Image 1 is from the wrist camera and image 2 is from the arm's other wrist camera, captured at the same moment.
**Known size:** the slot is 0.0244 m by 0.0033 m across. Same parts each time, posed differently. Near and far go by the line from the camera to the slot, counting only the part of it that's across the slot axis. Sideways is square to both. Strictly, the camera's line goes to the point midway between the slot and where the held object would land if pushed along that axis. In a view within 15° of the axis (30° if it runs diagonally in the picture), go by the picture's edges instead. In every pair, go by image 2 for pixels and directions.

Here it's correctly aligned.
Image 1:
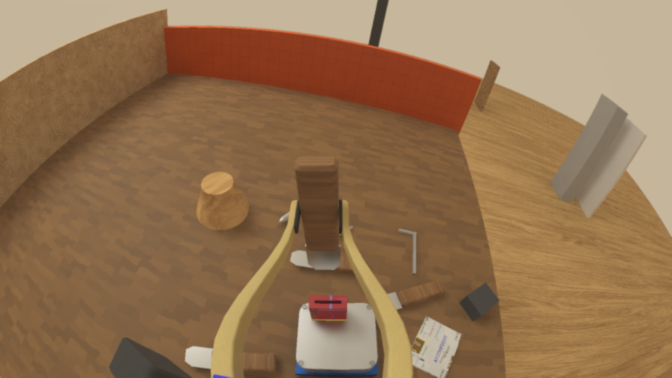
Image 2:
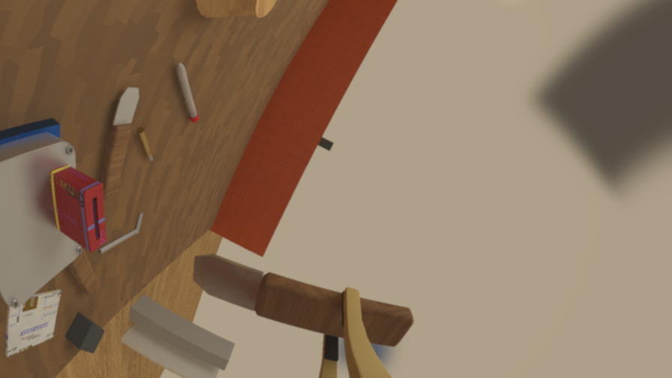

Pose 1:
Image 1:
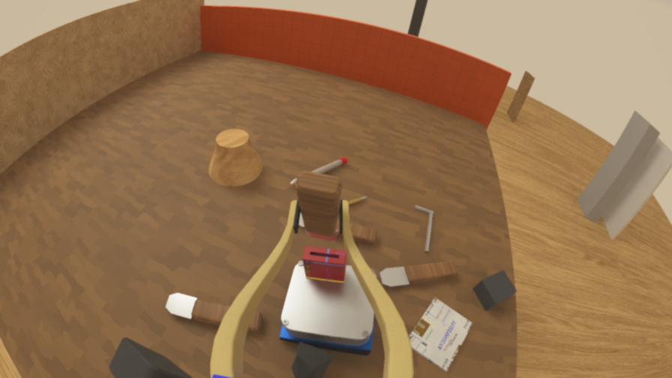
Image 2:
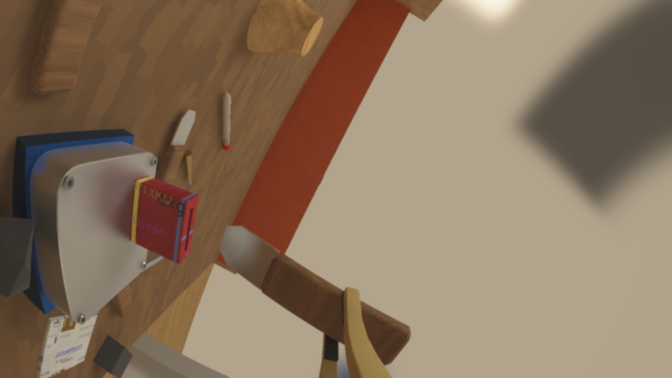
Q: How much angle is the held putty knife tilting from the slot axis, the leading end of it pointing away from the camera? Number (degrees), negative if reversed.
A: +17
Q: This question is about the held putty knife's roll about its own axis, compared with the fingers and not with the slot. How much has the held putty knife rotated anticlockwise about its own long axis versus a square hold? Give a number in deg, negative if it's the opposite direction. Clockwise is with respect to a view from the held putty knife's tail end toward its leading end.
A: -11
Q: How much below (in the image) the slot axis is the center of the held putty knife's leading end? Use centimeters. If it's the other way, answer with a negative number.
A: -0.31

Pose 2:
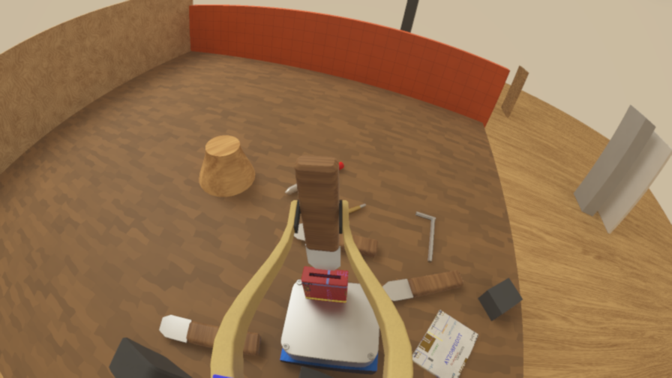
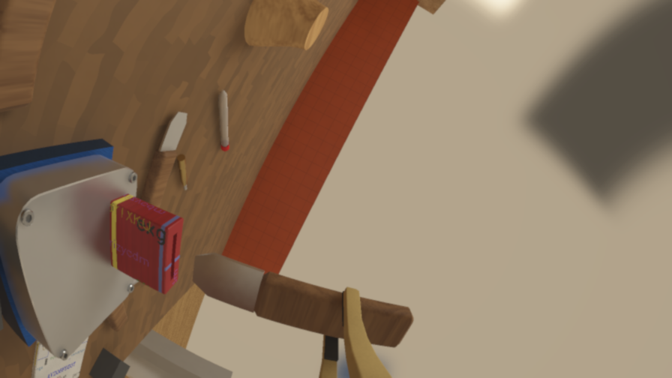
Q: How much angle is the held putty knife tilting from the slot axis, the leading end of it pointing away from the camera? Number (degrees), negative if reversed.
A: 0
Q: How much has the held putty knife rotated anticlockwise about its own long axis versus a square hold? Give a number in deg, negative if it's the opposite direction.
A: -6
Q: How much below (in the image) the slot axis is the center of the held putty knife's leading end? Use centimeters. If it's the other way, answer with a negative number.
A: +0.07

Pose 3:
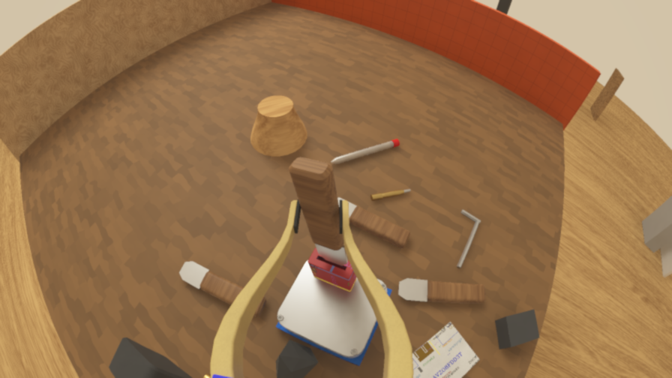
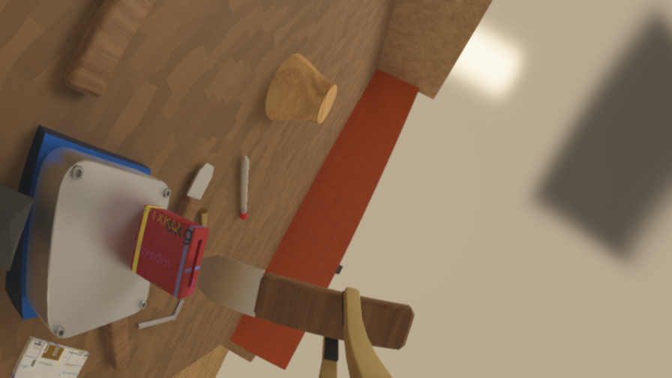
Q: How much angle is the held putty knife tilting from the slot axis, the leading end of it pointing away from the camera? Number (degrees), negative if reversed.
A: -1
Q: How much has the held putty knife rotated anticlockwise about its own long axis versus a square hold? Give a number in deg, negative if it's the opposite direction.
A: -24
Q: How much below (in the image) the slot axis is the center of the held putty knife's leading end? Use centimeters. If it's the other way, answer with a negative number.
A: +0.25

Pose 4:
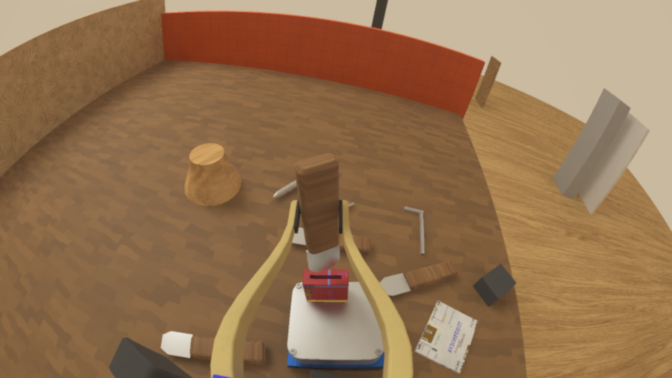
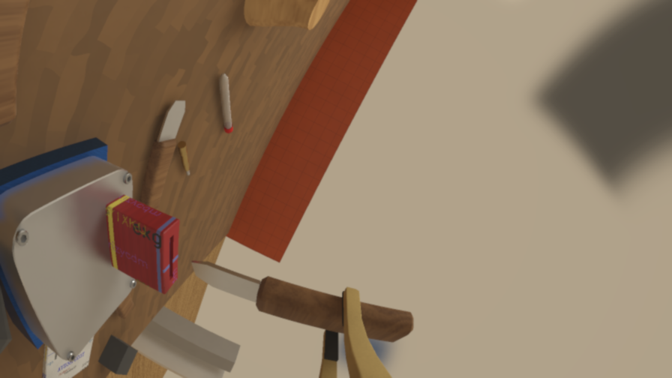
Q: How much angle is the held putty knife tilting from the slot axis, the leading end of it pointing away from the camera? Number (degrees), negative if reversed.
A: 0
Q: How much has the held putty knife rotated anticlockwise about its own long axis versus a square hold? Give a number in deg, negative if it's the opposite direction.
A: +25
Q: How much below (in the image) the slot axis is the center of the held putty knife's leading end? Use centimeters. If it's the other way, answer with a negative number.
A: -0.02
